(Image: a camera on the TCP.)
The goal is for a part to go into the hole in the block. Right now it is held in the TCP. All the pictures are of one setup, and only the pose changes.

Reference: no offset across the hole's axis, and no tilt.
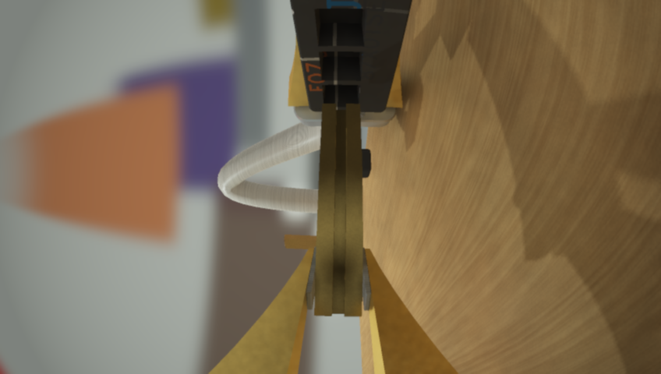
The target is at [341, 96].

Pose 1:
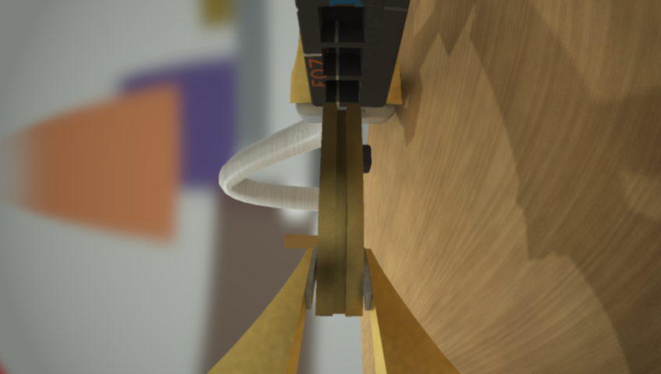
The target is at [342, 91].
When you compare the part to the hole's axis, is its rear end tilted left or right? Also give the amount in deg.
0°
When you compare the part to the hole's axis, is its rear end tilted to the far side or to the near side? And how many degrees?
0°
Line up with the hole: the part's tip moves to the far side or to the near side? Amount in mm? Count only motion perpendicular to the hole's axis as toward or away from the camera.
far side, 2.3 mm
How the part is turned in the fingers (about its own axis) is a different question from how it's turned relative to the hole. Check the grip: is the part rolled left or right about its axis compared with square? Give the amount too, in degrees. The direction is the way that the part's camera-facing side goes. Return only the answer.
right, 3°
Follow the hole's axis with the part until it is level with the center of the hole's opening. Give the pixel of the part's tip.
[341, 89]
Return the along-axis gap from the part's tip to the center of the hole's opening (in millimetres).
18.7 mm

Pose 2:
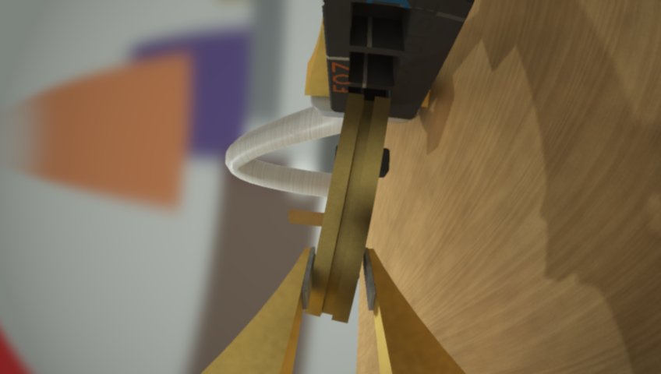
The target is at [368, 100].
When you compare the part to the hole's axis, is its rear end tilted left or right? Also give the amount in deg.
left, 6°
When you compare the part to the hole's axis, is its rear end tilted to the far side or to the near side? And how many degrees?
far side, 6°
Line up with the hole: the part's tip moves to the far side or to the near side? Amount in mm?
far side, 2.1 mm
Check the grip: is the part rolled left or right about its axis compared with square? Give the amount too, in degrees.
left, 7°
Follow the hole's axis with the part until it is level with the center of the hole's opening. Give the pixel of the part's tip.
[370, 98]
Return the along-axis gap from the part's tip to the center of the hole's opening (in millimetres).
4.1 mm

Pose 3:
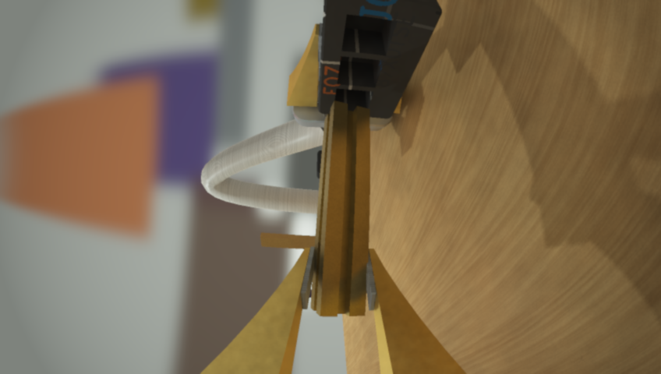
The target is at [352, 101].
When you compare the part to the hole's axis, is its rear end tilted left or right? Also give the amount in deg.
left, 2°
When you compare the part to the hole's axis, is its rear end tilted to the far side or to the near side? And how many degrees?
0°
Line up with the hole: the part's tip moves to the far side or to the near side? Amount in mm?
far side, 3.3 mm
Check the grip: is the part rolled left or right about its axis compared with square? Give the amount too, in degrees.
right, 18°
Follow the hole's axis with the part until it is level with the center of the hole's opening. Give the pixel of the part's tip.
[346, 97]
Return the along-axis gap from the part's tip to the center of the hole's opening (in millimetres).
12.3 mm

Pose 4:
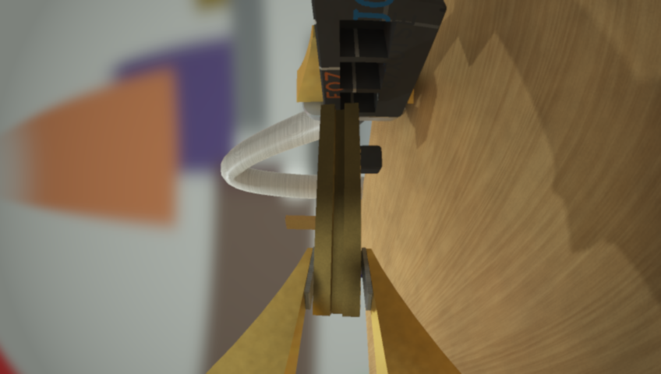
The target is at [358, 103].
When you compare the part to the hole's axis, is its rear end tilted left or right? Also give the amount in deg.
0°
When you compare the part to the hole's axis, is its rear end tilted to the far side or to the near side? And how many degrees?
near side, 5°
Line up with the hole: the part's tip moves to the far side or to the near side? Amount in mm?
near side, 0.7 mm
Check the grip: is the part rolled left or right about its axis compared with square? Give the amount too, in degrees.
left, 5°
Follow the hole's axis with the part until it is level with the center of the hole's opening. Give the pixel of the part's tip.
[341, 104]
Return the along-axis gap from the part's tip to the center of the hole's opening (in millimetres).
6.9 mm

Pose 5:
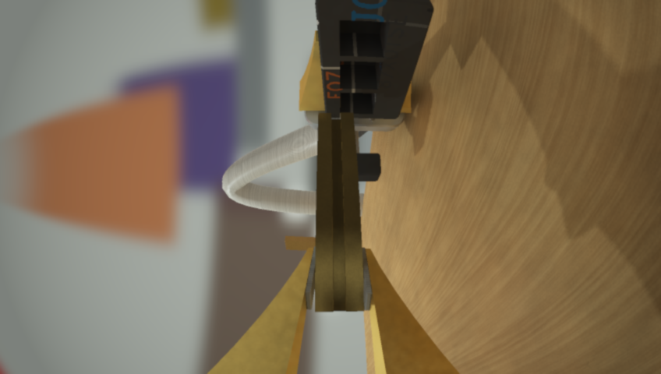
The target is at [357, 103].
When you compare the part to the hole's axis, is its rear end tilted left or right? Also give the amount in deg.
right, 2°
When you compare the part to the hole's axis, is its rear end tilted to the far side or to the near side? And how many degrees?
near side, 8°
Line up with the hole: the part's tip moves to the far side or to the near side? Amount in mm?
near side, 4.4 mm
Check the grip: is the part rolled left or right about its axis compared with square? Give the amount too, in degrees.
0°
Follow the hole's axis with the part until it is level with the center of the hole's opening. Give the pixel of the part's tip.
[336, 108]
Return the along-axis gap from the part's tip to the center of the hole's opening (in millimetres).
11.9 mm

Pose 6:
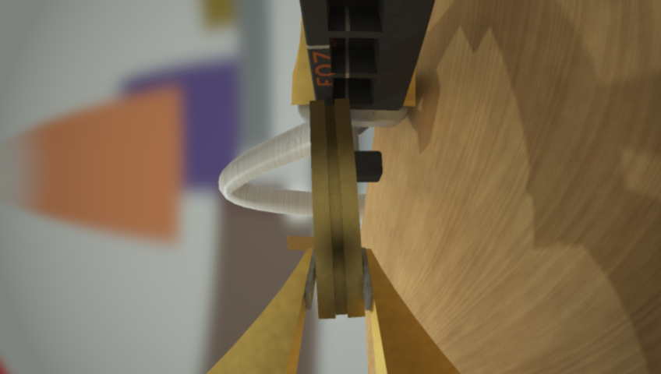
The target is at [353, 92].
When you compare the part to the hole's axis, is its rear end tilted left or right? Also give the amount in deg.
right, 4°
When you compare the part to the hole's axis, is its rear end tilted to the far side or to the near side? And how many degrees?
far side, 5°
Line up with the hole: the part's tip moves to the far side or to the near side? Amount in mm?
near side, 10.2 mm
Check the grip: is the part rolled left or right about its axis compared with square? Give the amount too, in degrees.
0°
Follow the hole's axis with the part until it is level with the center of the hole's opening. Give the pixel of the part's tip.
[330, 103]
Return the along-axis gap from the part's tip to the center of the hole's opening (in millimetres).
4.0 mm

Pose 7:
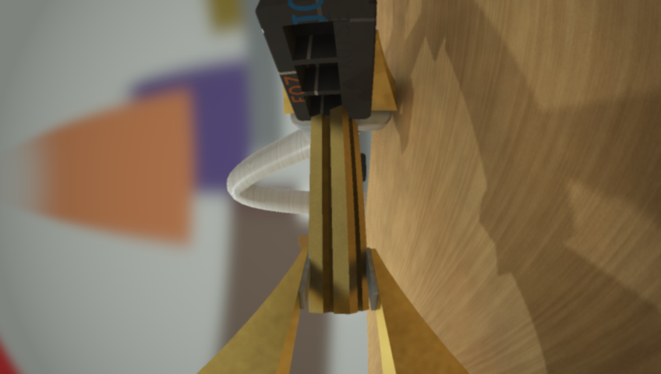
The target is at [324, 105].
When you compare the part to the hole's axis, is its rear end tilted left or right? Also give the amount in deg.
right, 2°
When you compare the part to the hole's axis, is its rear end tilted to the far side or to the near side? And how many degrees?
near side, 5°
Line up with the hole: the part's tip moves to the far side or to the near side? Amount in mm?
near side, 1.4 mm
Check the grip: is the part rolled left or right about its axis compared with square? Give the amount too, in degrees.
left, 29°
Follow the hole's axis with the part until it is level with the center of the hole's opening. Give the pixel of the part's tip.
[335, 107]
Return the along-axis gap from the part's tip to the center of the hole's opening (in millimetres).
9.6 mm
